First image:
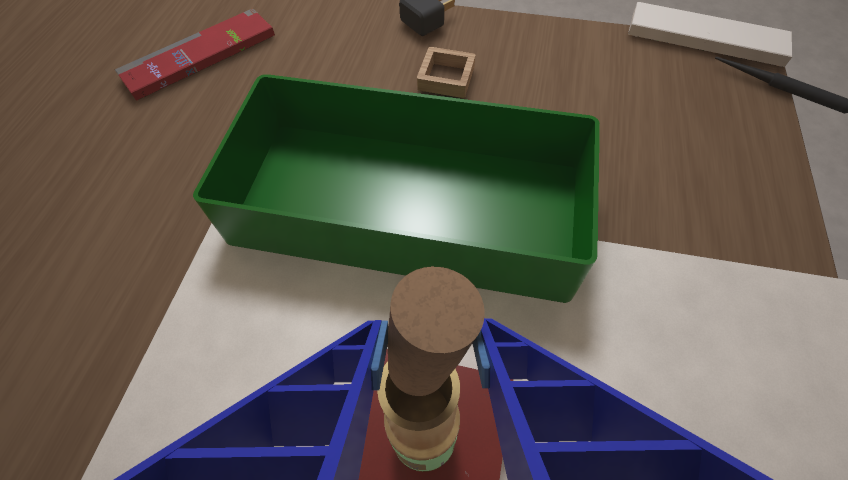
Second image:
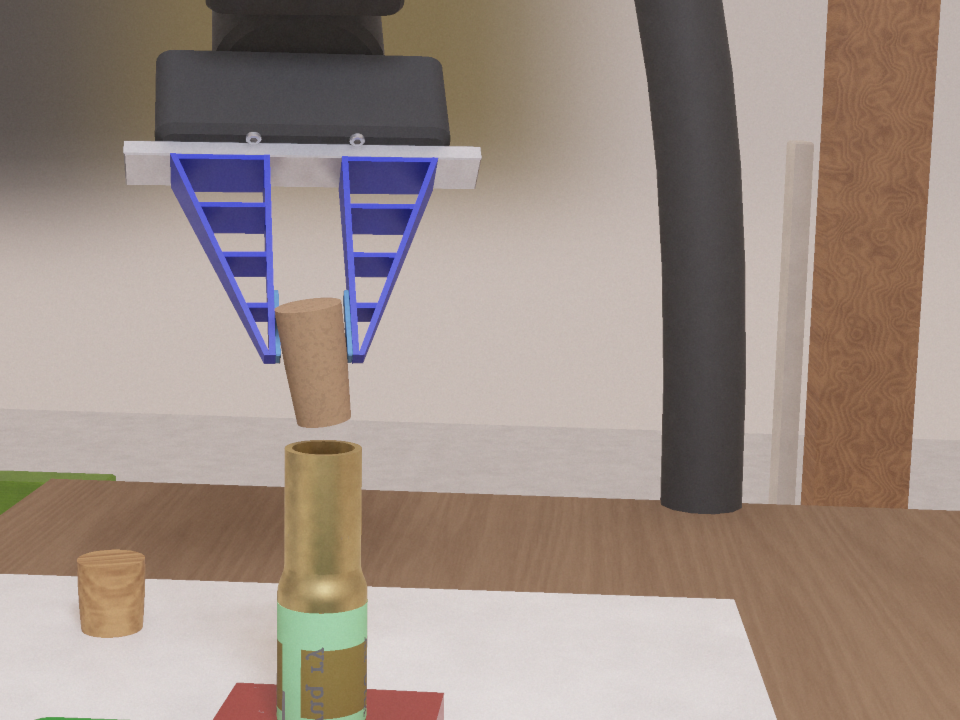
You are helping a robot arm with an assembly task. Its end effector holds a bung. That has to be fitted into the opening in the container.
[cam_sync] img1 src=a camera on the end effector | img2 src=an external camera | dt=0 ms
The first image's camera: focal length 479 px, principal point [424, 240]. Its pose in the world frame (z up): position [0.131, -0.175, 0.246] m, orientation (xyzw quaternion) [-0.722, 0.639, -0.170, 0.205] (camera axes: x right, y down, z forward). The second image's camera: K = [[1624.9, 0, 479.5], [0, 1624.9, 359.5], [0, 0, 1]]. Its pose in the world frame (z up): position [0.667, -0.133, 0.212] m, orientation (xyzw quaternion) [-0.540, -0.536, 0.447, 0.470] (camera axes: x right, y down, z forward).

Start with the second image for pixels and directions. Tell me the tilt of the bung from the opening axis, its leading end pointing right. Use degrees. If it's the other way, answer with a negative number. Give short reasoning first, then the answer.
Leading end at [324, 420]
30 mm back along its center line: [310, 326]
If it were straight, that would be at [324, 324]
The difference has a component of 13.9 px left
At about 3.26 px/mm, that's 13.9 / 3.26 = 4.3 mm
Its back end leans asin(4.3 / 30) = 8° that way, so its leading end points right
Answer: 8
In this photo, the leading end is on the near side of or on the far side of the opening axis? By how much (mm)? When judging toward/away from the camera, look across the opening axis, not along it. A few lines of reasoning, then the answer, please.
The second image: leading end at [324, 420], opening at [323, 447]
The first image: leading end at [418, 365], opening at [418, 386]
Let g be the gap along the axis, d the offset away from the second image's camera, and s the offset to the right in the second image
s ≈ 0.2 mm
In the second image it looks 8.6 mm out along the axis: 0.98 g + 0.21 d = 8.6
In the first image it looks 5.7 mm out along the axis: 0.24 g - 0.96 d + 0.17 s = 5.7
Solving: g = 9.5 mm, d = -3.5 mm
Answer: near side, 3.5 mm
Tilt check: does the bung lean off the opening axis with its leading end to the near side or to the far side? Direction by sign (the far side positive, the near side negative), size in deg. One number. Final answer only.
4
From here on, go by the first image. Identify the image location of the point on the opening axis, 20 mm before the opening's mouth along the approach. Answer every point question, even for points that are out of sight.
[416, 367]
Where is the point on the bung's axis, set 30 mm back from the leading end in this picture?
[433, 320]
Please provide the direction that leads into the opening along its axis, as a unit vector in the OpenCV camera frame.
[0.02, 0.51, 0.86]
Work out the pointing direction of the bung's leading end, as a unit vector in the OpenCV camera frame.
[-0.13, 0.56, 0.82]
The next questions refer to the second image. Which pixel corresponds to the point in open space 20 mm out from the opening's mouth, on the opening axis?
[323, 385]
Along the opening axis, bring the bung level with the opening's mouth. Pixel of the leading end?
[323, 450]
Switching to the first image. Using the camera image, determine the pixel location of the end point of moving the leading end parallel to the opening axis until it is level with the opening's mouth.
[418, 374]
